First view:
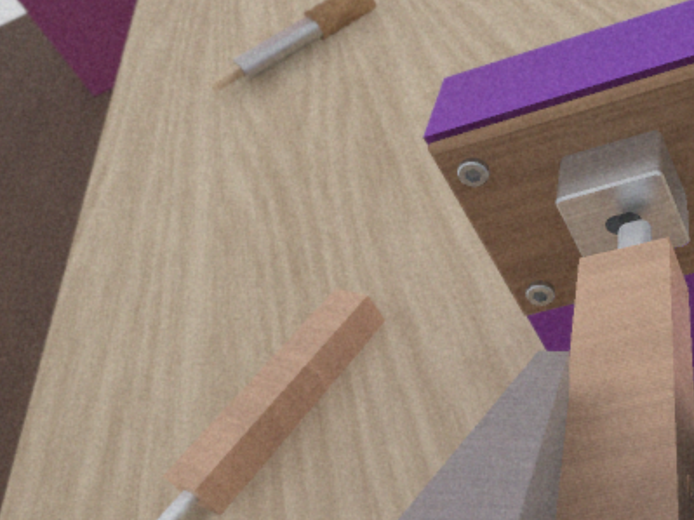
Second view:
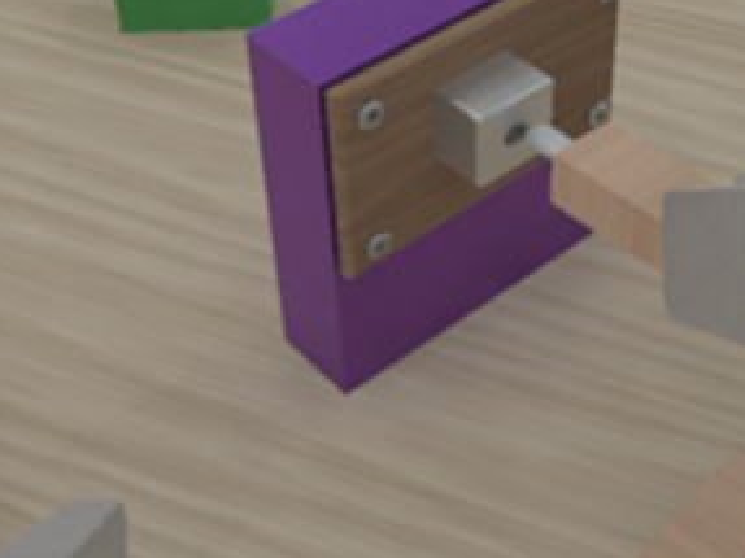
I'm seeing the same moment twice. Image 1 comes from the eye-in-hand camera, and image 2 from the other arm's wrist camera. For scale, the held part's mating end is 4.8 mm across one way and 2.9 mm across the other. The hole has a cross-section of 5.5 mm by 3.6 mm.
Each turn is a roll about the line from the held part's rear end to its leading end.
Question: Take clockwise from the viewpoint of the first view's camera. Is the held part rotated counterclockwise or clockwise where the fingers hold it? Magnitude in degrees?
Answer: 19° counterclockwise
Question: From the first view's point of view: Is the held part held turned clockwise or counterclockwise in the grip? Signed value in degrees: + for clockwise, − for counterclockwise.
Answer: -19
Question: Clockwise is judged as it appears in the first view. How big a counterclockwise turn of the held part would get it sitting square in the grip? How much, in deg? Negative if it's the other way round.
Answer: -19
